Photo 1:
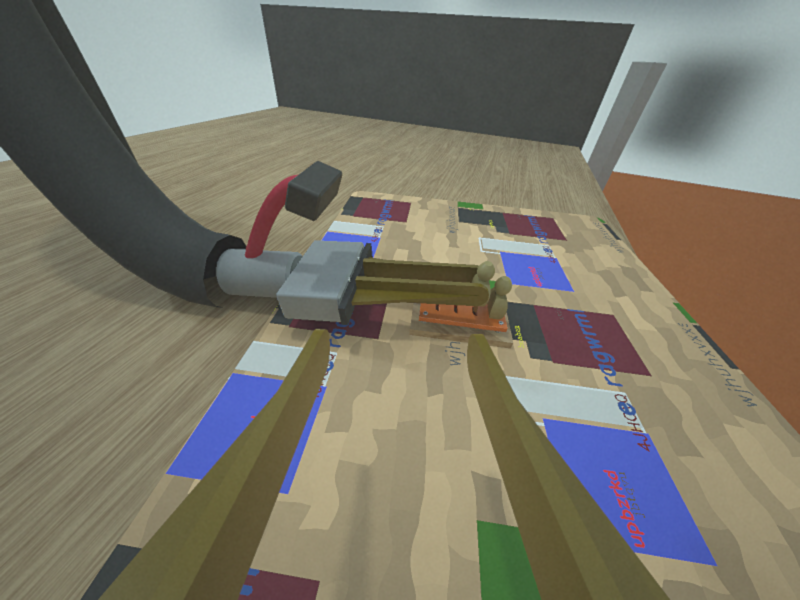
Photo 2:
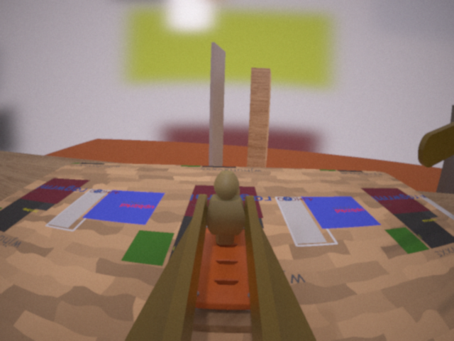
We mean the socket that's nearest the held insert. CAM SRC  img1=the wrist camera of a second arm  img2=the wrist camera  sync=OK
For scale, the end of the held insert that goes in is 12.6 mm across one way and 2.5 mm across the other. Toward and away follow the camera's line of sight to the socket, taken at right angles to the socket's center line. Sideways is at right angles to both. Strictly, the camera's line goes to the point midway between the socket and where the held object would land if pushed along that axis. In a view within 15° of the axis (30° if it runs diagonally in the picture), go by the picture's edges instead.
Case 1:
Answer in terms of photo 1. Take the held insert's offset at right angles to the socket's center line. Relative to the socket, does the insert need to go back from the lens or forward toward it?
Forward toward the lens, 2 mm.
